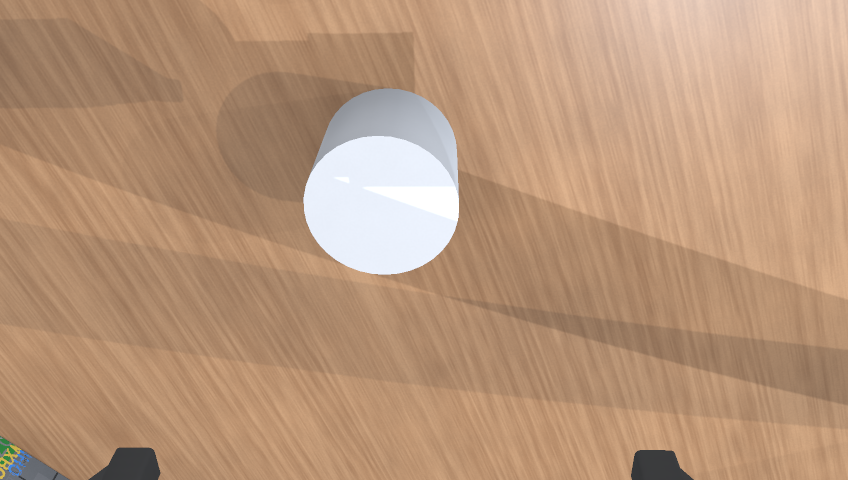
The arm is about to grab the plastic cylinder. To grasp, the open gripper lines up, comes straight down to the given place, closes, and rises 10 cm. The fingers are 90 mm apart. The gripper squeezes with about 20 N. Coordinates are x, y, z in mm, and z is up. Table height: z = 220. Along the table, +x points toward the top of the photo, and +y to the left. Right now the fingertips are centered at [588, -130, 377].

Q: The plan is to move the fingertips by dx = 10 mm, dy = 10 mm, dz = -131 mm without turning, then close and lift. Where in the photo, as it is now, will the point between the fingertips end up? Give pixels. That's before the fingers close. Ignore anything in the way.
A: [386, 146]

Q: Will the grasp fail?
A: No

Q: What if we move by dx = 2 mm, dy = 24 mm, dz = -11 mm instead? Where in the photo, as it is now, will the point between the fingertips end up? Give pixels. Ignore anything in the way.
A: [280, 410]

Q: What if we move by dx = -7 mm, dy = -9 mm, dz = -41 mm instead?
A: [440, 356]

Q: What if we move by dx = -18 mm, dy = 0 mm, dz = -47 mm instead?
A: [404, 372]

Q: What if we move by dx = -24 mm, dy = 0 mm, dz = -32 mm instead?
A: [403, 432]

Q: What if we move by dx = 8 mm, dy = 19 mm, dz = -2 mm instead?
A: [289, 421]
